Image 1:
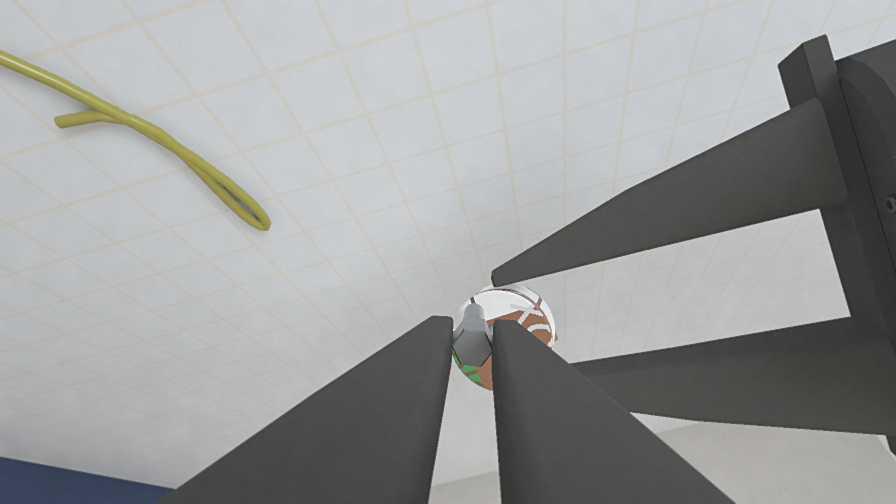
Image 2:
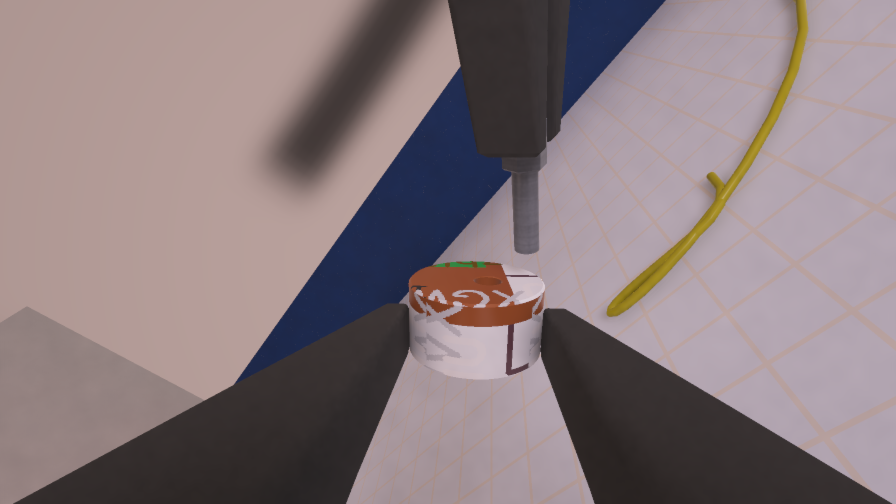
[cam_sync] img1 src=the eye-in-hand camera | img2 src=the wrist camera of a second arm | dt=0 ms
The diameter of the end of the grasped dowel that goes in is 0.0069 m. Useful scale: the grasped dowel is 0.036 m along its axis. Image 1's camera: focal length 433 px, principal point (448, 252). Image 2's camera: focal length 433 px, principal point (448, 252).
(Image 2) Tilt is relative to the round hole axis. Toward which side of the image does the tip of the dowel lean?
Right
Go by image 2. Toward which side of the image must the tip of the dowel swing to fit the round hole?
Left
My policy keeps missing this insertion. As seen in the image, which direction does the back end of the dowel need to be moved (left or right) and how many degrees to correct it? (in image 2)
Right, 5.0 degrees
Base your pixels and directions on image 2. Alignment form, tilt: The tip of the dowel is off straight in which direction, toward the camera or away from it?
The tip is off straight by 11.7° away from the camera.
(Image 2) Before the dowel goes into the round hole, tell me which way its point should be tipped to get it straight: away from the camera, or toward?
Toward
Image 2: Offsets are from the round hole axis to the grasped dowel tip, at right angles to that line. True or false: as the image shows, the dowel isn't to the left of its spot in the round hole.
True
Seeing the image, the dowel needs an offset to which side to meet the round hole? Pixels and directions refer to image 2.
The left
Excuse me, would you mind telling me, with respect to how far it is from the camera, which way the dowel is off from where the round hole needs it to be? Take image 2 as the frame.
Too far from the camera
